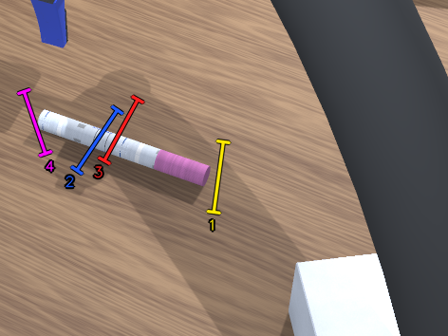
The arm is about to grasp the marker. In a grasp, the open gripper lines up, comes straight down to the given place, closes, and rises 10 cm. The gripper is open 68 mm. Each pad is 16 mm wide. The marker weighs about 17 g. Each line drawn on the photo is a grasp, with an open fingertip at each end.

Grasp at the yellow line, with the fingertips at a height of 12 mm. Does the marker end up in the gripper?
No.
